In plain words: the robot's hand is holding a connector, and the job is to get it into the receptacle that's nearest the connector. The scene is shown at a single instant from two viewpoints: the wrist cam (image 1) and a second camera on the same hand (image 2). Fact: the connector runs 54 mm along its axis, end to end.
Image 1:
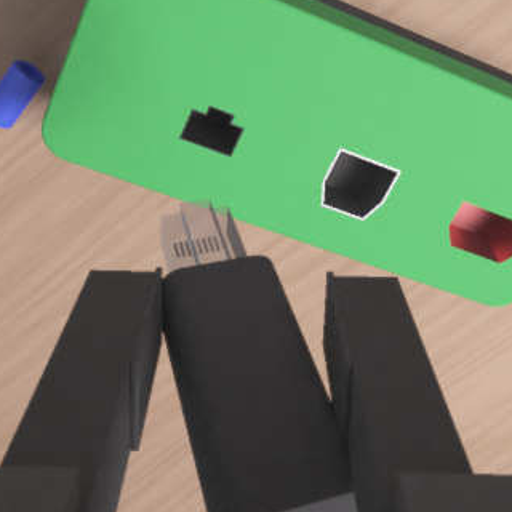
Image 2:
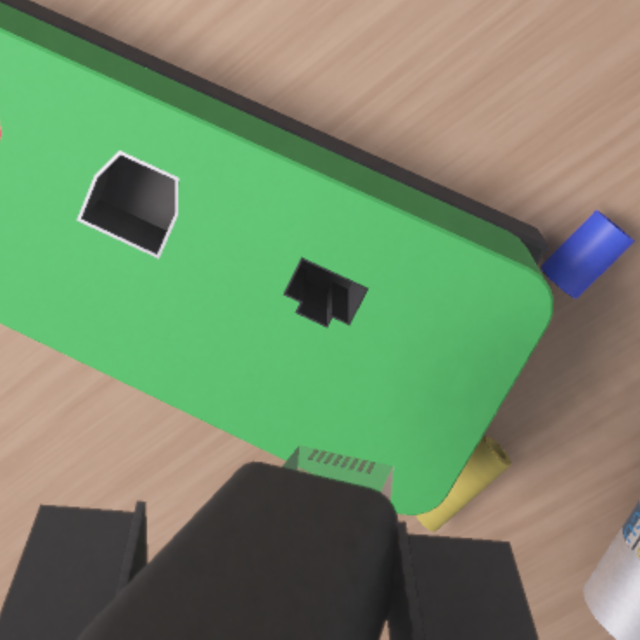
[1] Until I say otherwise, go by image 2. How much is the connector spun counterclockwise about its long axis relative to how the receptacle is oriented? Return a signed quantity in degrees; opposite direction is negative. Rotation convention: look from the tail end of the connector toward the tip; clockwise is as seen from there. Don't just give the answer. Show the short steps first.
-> Across its tip, its midline runs from [298, 470] to [391, 492]
Matched to the receptacle, that would run from [302, 453] to [386, 510]
So it's rolled about 22° counterclockwise
Final answer: 22
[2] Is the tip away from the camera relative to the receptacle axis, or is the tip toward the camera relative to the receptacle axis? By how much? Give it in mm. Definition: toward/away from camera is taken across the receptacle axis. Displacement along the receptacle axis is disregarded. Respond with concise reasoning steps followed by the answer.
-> Image 2: tip at [343, 481], receptacle at [325, 291]
Image 1: tip at [194, 223], receptacle at [211, 133]
Let g be the gap along the axis, d the offset away from image 2's camera, and s the offset to the right in image 2
s ≈ 3.6 mm
In image 2 it looks 22.5 mm out along the axis: 0.4 g + 0.92 d - 0.03 s = 22.5
In image 1 it looks 15.4 mm out along the axis: 0.41 g - 0.91 d - 0.02 s = 15.4
Solving: g = 47.0 mm, d = 4.2 mm
Final answer: 4.2 mm away
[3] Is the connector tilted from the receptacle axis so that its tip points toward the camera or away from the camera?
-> away
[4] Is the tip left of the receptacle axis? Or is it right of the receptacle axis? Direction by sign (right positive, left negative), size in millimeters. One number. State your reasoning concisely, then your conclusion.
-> Tip at [343, 481], receptacle at [325, 291]
Gap along the axis ≈ 47.0 mm
Pushed straight in, it lands at [345, 315]
Its miss has a component of 20.6 px right
Scale that way ≈ 5.73 px/mm
Offset = 20.6 / 5.73 = 3.6 mm
Final answer: 3.6
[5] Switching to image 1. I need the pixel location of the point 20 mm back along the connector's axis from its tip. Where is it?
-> [223, 313]
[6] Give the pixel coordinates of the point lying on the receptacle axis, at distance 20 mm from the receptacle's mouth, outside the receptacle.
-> [213, 173]
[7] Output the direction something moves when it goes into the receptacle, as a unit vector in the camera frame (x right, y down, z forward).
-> [-0.08, -0.38, 0.92]
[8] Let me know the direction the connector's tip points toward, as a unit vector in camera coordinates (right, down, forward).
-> [-0.30, -0.57, 0.77]
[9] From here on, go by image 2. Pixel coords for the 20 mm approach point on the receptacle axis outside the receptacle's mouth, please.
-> [322, 344]
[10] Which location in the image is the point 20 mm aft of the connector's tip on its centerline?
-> [298, 557]
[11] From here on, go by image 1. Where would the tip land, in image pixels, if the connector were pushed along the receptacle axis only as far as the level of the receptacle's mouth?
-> [195, 116]
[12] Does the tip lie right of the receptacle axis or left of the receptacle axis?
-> left
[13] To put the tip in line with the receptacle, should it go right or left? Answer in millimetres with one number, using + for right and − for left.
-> 3.6
